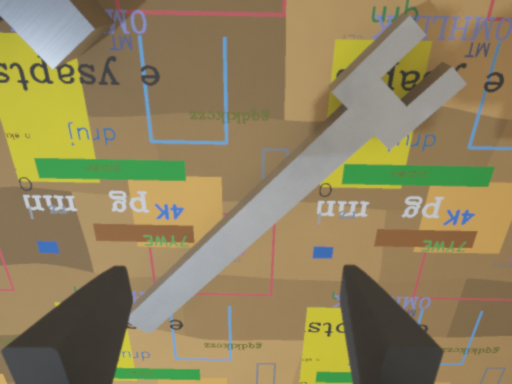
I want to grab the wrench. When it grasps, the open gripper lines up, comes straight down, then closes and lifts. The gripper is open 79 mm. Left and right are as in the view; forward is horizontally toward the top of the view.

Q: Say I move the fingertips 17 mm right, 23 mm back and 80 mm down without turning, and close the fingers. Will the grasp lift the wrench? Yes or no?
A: No

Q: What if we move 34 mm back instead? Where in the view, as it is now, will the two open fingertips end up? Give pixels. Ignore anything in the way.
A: (142, 345) and (332, 345)

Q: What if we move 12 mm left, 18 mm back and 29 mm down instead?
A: (128, 271) and (300, 270)

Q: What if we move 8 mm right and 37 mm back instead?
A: (162, 351) and (351, 351)

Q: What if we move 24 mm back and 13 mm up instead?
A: (129, 354) and (340, 354)

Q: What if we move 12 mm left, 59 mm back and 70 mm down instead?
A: (158, 280) and (291, 280)

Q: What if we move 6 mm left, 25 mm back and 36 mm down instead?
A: (145, 272) and (309, 272)

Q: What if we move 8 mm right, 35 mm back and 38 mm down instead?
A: (178, 286) and (336, 285)

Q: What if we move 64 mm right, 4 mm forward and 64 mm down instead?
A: (289, 192) and (445, 191)
